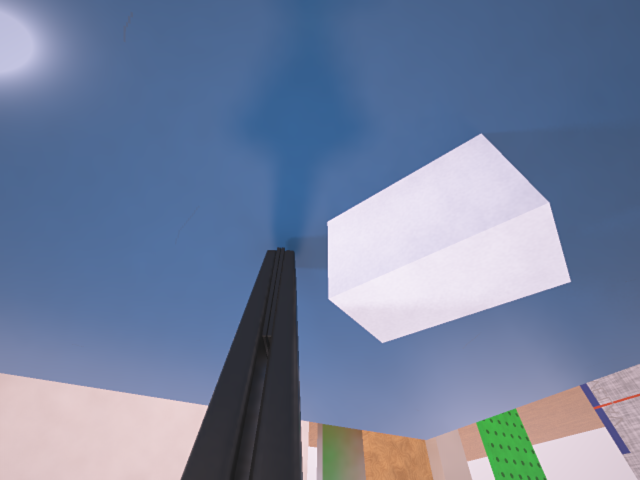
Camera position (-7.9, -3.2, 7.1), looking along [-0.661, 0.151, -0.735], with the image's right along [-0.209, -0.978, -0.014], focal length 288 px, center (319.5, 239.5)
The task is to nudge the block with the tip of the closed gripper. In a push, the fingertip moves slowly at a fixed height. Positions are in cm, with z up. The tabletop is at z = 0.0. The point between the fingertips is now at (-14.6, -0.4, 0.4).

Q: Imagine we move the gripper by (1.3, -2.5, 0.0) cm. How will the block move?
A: It slides, and turns clockwise by about 20° (seen from above).

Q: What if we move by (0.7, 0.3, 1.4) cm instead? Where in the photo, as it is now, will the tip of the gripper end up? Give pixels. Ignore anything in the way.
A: (259, 284)

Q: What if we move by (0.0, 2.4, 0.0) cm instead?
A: (216, 271)

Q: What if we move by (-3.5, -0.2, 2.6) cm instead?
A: (308, 383)

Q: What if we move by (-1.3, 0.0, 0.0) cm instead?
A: (292, 284)

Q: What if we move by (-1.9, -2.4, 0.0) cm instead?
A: (359, 287)
